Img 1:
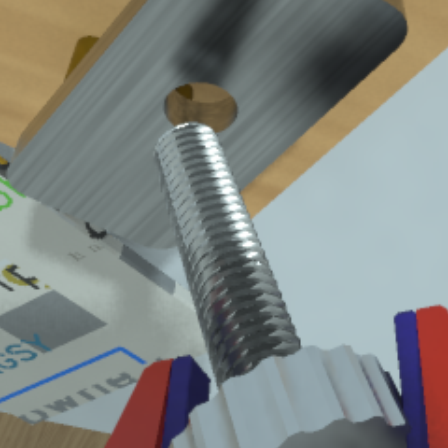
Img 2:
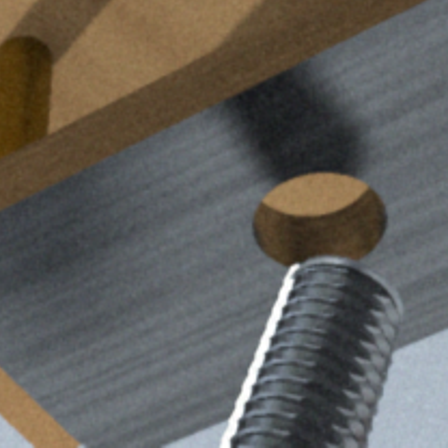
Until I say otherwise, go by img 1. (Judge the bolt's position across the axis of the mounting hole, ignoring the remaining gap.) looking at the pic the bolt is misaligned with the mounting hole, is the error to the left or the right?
to the left
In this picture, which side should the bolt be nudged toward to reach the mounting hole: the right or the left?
It should be nudged toward the right.
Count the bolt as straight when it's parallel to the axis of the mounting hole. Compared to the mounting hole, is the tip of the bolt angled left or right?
Left.
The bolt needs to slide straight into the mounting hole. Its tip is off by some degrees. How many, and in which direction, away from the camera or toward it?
12 degrees, away from the camera.
